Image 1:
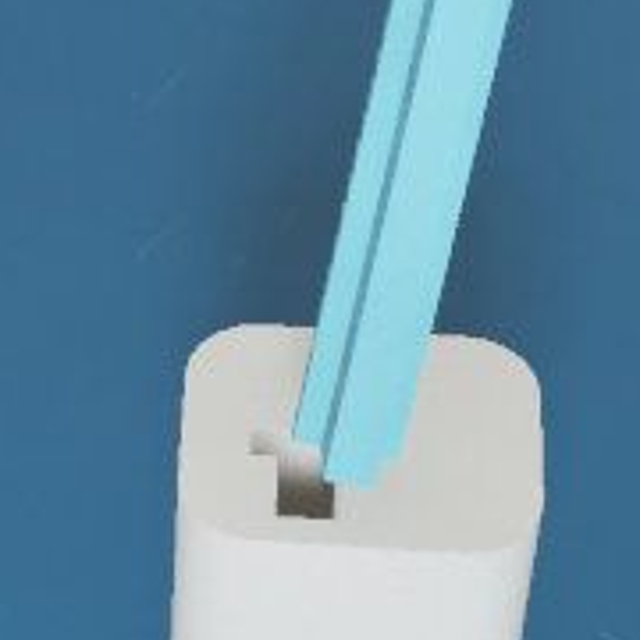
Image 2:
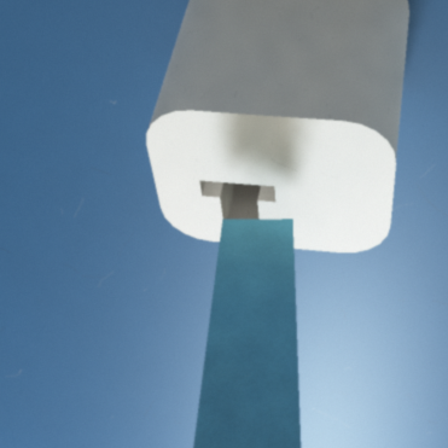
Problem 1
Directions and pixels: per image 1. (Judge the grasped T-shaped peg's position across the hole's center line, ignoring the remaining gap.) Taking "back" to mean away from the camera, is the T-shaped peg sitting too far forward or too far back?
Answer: too far forward

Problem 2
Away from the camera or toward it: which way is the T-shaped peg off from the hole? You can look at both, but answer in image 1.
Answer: toward

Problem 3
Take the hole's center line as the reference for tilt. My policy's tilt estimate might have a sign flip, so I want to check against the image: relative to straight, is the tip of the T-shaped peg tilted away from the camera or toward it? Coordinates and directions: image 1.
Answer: The tip is tilted toward the camera.

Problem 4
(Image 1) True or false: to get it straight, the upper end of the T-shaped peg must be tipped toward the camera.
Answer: True

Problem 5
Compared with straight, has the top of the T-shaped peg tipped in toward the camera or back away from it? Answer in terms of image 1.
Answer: It has tipped 26 degrees back away from the camera.

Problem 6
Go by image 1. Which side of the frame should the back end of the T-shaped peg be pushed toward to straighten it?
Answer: Left

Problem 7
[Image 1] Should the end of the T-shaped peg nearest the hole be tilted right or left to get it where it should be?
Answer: right

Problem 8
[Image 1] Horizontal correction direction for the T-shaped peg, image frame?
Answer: left
